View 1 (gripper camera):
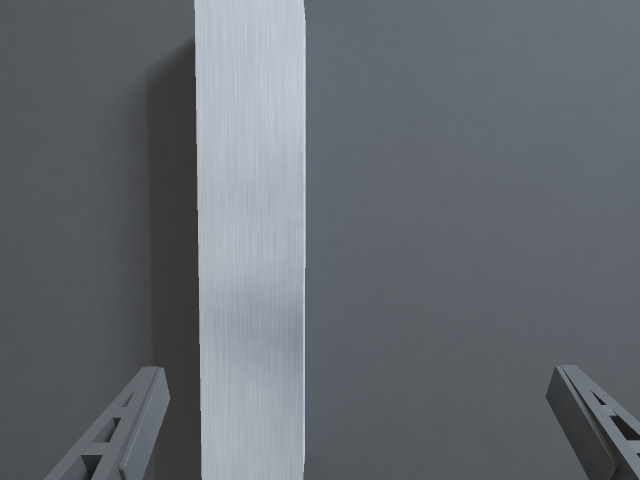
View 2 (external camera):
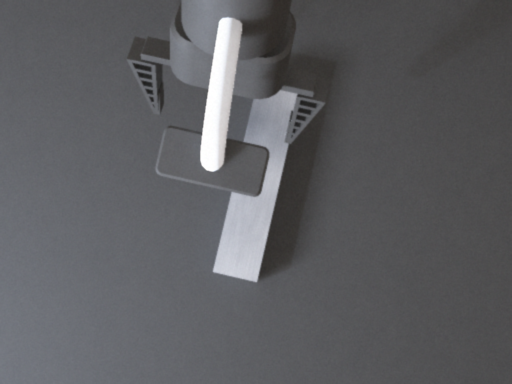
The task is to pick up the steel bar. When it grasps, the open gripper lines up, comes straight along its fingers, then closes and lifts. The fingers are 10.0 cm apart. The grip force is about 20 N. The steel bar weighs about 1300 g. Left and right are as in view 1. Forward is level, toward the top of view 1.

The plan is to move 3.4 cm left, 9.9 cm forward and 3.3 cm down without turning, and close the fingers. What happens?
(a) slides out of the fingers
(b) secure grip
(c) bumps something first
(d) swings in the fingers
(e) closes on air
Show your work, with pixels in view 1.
Open fingertips: (85, 36) and (403, 35)
Their height above the table: 4.3 cm
Way in: clear.
Between the pads: nothing. They close 1.7 cm short of it.
Answer: e
